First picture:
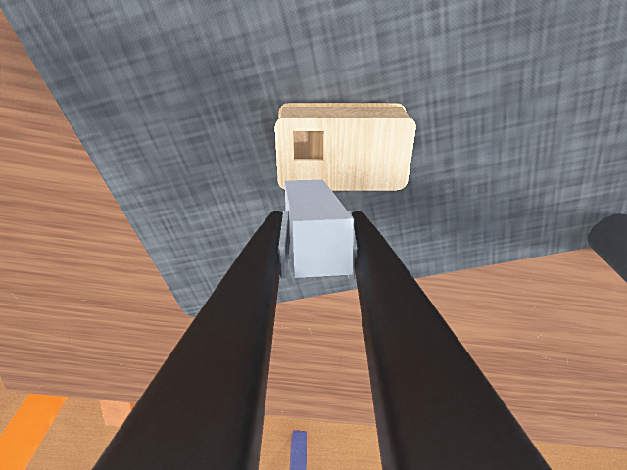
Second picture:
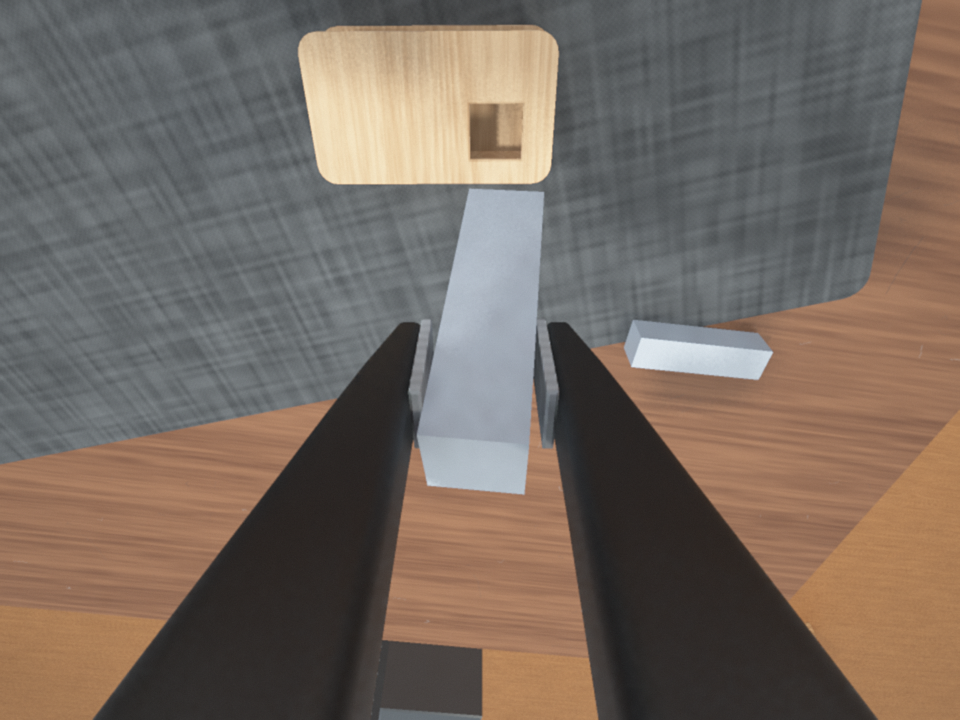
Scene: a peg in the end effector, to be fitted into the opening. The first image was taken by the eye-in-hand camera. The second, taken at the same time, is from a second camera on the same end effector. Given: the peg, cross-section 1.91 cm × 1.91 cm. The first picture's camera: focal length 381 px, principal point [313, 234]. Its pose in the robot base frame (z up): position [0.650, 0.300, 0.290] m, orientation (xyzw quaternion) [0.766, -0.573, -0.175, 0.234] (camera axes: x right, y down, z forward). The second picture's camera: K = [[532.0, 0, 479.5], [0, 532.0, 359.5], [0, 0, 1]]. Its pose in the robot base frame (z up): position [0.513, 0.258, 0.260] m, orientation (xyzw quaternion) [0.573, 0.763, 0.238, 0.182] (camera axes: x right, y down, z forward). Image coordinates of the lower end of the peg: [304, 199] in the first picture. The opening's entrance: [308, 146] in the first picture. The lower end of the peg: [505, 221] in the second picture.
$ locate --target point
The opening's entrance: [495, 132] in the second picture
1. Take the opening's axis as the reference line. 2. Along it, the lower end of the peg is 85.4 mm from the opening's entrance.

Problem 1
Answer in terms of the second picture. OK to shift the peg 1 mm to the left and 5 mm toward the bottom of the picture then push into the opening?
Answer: Not yet. That move goes the wrong way. Swing the peg's back end 6.0 degrees to the right and 16.0 degrees toward the top of the picture, pivoting on its tip. Move the peg 1 mm to the left and 5 mm toward the top of the picture. Then push it straight in.
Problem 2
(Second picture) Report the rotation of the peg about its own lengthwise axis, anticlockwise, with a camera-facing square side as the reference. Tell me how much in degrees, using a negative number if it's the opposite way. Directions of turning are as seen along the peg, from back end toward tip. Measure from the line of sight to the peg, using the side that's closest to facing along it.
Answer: +5.2
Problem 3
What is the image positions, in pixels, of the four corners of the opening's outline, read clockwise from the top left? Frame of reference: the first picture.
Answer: [292, 131], [323, 131], [323, 160], [293, 160]
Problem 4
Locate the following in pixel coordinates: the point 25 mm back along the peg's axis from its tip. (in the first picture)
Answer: [309, 211]
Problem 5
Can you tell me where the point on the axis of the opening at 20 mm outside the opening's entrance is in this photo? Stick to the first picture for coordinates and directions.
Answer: [308, 157]
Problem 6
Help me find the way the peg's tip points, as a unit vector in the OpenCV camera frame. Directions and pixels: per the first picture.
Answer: [-0.11, -0.31, 0.95]
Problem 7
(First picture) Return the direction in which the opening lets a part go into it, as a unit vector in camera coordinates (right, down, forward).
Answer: [0.00, -0.56, 0.83]
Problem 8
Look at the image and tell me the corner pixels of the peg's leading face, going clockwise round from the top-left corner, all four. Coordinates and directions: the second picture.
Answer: [469, 188], [544, 191], [539, 251], [471, 247]
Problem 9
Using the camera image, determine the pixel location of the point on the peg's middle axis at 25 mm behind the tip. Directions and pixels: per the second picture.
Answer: [497, 285]
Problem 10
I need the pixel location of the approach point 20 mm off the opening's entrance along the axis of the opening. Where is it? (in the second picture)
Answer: [497, 144]
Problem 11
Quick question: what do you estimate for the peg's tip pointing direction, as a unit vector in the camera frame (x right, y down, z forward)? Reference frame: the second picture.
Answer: [0.11, -0.77, 0.63]
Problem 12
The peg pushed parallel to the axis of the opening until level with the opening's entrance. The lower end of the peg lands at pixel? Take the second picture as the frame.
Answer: [498, 145]
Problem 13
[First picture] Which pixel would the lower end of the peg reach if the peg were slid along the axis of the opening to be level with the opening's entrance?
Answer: [306, 139]
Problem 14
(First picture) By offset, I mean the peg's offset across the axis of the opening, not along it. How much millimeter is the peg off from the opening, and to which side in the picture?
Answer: 1 mm to the left
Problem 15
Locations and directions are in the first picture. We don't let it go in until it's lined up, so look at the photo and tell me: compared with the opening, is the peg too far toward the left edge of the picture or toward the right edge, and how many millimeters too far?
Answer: Toward the left edge, 1 mm
